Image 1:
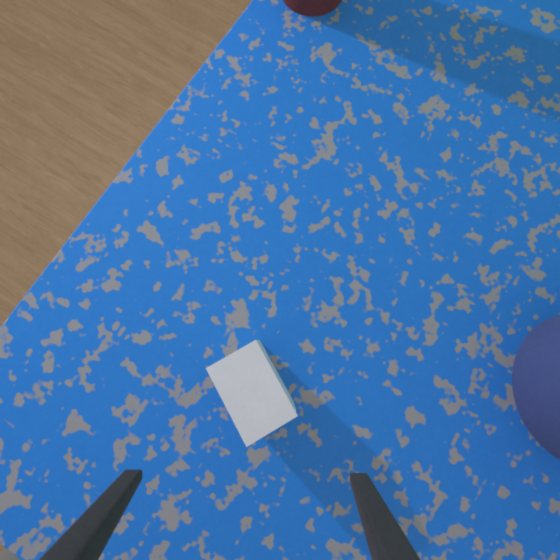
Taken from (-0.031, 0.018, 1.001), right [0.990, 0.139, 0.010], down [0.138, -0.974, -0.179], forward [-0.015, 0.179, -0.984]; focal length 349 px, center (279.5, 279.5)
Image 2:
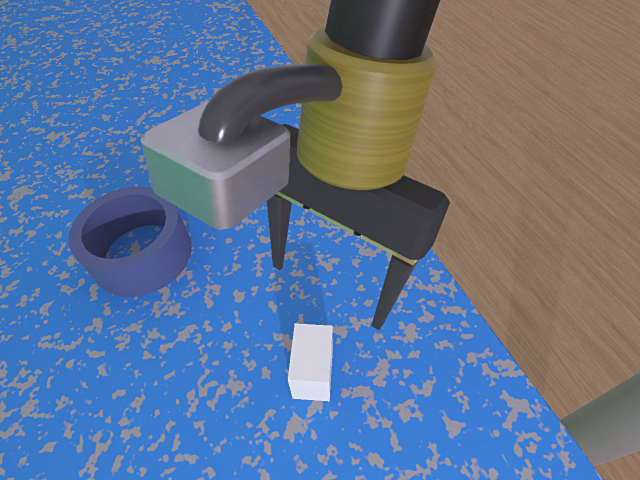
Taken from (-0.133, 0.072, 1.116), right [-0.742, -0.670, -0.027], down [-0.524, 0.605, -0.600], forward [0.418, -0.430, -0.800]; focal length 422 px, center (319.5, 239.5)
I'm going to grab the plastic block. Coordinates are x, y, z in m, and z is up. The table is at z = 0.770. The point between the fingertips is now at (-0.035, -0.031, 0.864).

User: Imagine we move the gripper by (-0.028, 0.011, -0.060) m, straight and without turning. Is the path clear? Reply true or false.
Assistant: false

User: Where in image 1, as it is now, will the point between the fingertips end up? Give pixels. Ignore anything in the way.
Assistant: (207, 405)

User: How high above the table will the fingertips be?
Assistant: 0.035 m

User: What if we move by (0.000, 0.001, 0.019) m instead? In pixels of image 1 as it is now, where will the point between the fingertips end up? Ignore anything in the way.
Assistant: (241, 496)

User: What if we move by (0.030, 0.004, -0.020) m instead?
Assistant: (321, 458)

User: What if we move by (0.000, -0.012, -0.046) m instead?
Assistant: (250, 466)

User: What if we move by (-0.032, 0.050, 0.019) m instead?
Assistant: (171, 321)
